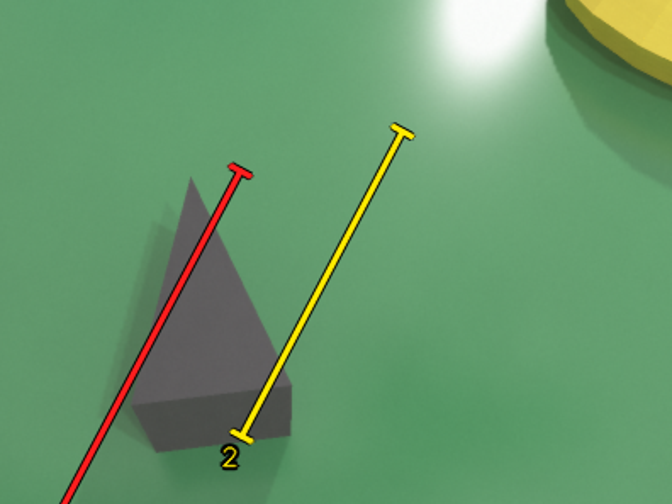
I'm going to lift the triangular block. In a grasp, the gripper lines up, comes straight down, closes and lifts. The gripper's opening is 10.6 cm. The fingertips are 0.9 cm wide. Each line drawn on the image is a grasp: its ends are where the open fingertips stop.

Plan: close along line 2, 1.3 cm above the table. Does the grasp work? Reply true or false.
false
